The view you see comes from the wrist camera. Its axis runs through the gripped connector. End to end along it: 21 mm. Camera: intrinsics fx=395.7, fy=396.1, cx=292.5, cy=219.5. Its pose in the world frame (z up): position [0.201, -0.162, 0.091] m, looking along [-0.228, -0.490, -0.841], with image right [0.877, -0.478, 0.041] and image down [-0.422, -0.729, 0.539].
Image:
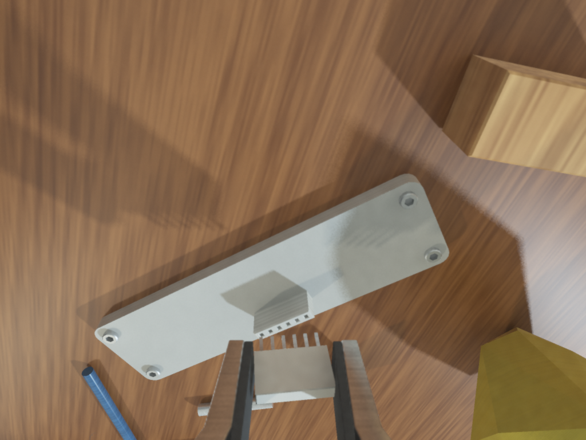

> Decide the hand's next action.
Tilt the gripped connector's tail end 4 degrees to the left, pivoting on its leading end. Twist it 29 degrees anticlockwise, as seen from its tail end. Shift the gripped connector 1.5 mm to the left and 5.3 mm further from the camera. Then slide it straight in.

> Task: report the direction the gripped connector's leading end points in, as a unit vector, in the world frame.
[-0.06, 0.02, -1.00]

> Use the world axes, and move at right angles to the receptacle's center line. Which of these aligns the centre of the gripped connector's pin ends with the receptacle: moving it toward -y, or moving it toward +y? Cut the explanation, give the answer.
-y

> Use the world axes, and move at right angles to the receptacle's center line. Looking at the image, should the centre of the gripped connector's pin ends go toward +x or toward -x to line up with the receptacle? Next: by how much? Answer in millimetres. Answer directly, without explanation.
-x, 3.9 mm

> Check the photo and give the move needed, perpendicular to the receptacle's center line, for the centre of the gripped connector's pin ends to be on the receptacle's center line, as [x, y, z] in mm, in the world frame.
[-3.9, -4.0, 0.0]
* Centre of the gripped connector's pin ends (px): (288, 335)
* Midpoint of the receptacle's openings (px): (283, 326)
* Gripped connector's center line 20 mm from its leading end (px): (295, 392)
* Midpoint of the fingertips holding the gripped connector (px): (292, 358)
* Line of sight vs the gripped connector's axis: 49 degrees
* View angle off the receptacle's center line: 48 degrees
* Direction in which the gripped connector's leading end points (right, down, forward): [-0.10, -0.53, 0.84]
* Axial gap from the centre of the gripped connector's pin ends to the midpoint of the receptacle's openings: 9.0 mm
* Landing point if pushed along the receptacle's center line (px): (287, 314)
